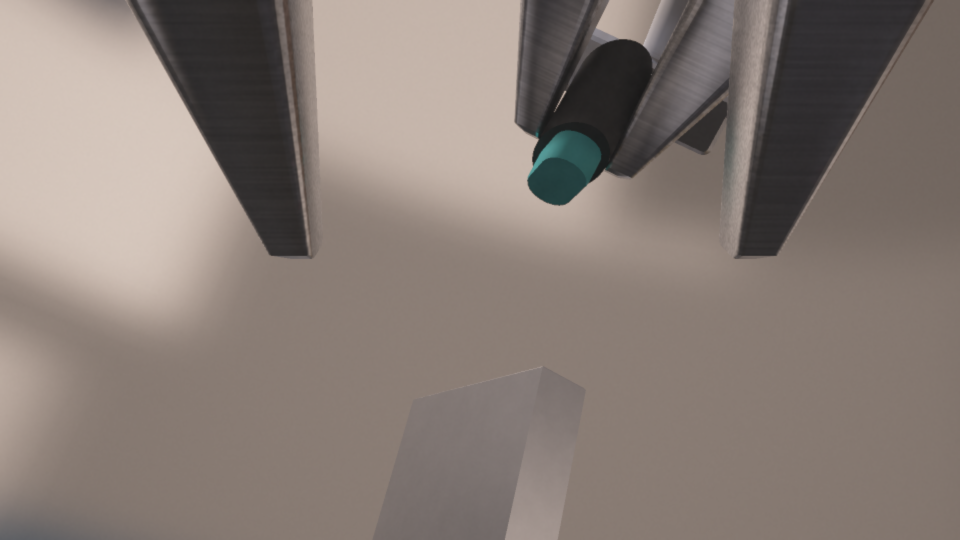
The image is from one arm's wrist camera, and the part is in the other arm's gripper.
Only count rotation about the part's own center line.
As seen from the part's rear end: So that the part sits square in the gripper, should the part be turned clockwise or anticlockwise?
Clockwise
